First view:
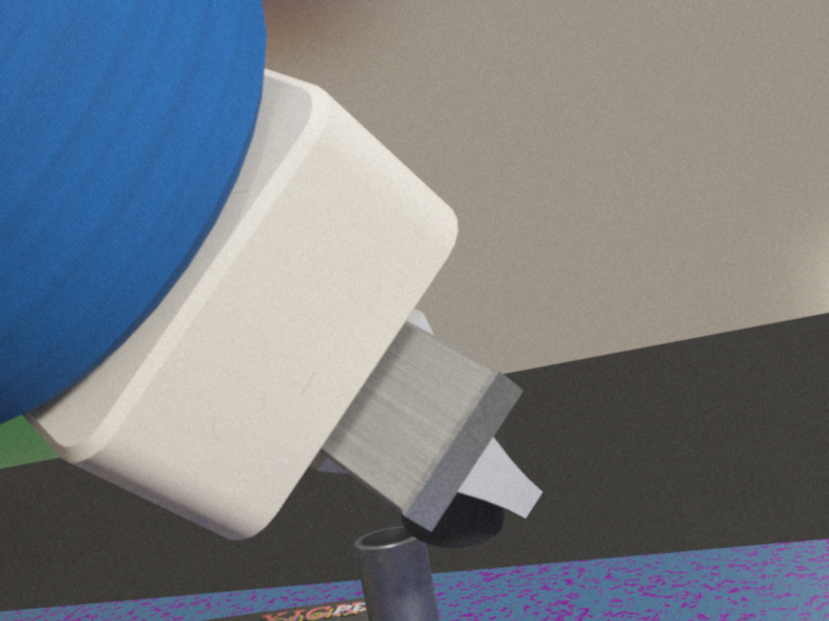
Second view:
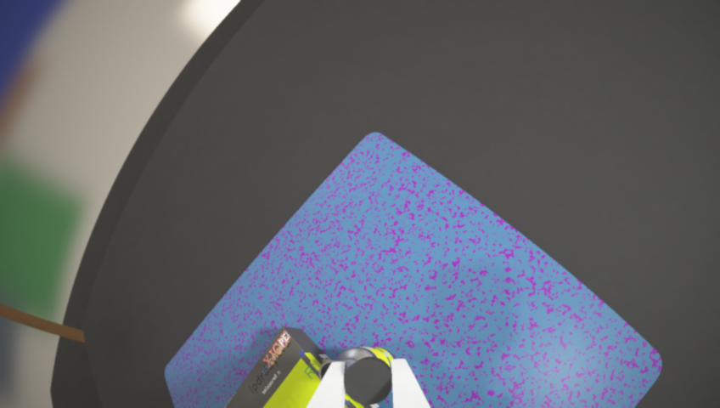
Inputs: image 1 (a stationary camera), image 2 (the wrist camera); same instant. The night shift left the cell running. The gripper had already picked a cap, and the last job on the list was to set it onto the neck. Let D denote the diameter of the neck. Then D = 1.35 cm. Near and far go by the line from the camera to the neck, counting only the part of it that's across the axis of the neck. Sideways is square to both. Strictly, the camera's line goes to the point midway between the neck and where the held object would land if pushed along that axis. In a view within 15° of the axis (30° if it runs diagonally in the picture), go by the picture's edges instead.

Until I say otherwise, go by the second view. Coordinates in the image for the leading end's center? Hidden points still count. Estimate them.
x=370, y=377

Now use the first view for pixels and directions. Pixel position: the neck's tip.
x=388, y=536

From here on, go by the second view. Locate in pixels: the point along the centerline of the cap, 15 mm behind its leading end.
x=368, y=381

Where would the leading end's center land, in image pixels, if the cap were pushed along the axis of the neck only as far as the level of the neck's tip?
x=377, y=375

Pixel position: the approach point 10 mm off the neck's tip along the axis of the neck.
x=318, y=374

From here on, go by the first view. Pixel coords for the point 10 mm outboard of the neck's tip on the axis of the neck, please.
x=378, y=485

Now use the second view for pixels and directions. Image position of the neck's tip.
x=330, y=373

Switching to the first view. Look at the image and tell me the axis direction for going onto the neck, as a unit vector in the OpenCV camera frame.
[0.18, 0.98, 0.07]

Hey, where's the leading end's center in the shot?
x=452, y=518

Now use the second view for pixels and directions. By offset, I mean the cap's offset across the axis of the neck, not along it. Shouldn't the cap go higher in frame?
Yes

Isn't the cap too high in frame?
No

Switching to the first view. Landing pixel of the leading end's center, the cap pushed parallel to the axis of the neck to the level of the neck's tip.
x=459, y=553

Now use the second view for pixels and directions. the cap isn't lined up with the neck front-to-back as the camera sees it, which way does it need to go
back, away from the camera

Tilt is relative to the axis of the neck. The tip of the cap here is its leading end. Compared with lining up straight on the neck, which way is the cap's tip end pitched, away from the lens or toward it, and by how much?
Away from the lens, 21°

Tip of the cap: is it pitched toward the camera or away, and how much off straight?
Away, 21°
